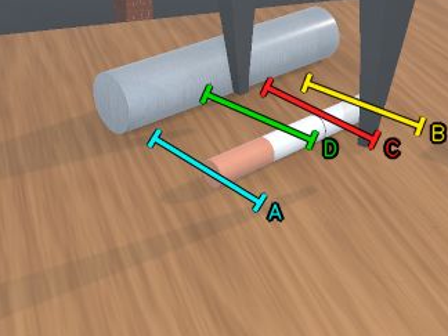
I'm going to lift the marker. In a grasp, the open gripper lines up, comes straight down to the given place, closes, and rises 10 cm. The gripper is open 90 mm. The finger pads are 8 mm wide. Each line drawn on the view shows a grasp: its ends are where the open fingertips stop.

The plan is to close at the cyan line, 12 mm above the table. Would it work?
No
